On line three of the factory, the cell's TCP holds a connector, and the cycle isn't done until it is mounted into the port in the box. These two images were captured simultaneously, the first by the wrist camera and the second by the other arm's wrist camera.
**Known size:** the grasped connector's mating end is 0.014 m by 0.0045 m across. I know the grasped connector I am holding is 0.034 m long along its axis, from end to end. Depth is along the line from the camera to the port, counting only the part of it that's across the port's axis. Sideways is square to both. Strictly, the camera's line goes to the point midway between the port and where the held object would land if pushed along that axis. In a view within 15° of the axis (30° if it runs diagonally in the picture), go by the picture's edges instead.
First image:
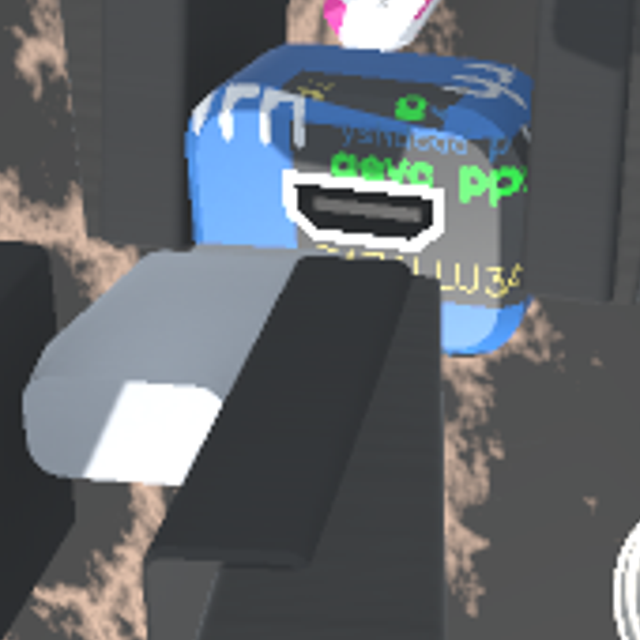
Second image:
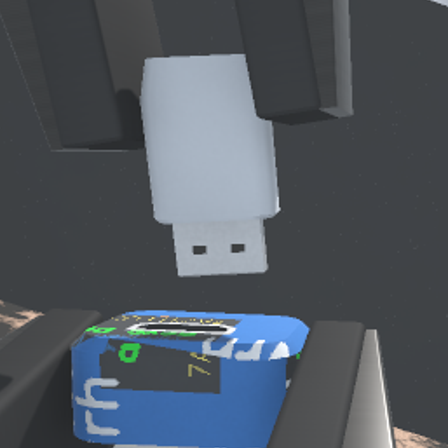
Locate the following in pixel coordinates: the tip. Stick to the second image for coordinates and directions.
(224, 272)
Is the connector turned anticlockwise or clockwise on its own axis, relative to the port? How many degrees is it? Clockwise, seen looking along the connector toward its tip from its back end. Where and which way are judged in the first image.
anticlockwise, 1°
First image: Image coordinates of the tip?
(272, 267)
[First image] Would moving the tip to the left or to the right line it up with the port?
right
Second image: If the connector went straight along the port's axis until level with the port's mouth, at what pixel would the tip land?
(224, 326)
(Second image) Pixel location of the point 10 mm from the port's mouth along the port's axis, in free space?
(184, 267)
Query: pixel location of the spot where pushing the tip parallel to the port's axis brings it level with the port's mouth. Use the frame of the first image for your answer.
(309, 229)
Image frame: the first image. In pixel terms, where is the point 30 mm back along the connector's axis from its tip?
(147, 409)
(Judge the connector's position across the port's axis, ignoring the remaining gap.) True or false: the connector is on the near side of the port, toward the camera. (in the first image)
False
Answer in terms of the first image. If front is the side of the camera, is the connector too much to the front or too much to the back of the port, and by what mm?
Too much to the back, 5.8 mm.
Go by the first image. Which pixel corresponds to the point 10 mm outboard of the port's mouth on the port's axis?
(325, 253)
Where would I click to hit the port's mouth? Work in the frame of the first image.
(363, 212)
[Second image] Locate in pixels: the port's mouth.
(184, 327)
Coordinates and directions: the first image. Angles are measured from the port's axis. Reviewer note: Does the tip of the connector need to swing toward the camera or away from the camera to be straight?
The tip needs to swing 6° toward the camera.
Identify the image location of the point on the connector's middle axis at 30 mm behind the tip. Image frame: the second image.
(205, 84)
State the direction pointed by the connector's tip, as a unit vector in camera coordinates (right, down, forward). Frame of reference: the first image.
[0.11, -0.35, 0.93]
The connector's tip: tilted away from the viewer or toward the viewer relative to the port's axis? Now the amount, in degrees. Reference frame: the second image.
away, 2°
